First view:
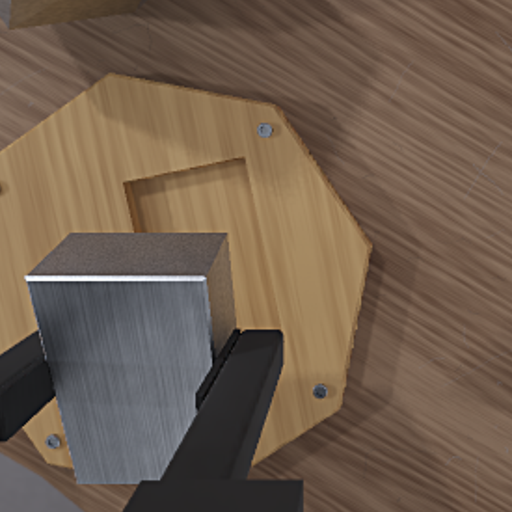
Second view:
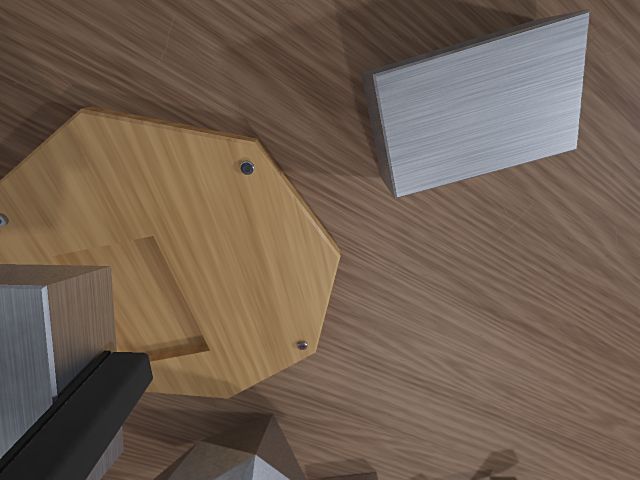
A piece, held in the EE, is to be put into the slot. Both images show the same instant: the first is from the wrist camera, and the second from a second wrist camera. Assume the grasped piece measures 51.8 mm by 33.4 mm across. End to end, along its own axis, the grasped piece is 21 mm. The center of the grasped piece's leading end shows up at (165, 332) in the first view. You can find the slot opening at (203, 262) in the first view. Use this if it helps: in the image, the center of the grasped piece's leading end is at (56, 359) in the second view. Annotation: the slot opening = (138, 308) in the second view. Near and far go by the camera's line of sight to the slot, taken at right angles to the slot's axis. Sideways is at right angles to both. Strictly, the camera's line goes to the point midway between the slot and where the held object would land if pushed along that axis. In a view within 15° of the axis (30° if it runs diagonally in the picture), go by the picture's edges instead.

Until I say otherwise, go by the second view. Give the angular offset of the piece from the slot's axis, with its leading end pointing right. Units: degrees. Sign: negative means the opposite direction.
+16
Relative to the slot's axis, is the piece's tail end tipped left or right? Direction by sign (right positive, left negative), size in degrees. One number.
-16
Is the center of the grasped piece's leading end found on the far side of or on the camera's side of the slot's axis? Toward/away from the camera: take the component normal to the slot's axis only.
camera's side
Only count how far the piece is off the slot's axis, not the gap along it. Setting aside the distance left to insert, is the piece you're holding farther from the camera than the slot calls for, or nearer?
Nearer
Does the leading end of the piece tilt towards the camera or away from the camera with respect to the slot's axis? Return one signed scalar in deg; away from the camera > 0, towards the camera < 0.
+14
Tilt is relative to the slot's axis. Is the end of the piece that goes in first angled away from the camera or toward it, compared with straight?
away
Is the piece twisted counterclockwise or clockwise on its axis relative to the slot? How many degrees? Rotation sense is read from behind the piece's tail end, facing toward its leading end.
12 deg clockwise
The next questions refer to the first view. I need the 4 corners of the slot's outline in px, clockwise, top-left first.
(122, 182), (244, 156), (284, 342), (164, 365)
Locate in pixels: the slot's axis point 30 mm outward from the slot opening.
(163, 276)
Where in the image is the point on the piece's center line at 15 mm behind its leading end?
(145, 372)
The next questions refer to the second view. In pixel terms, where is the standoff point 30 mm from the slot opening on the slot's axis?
(95, 371)
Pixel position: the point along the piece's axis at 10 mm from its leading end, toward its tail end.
(22, 379)
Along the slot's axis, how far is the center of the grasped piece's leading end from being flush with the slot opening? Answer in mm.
36.4 mm
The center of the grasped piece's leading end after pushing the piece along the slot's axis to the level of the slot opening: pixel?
(122, 281)
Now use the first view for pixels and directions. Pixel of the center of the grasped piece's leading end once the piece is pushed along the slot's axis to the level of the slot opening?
(214, 303)
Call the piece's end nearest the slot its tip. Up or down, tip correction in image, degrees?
Down 20°
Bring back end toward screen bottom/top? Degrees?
Toward screen top, 20°
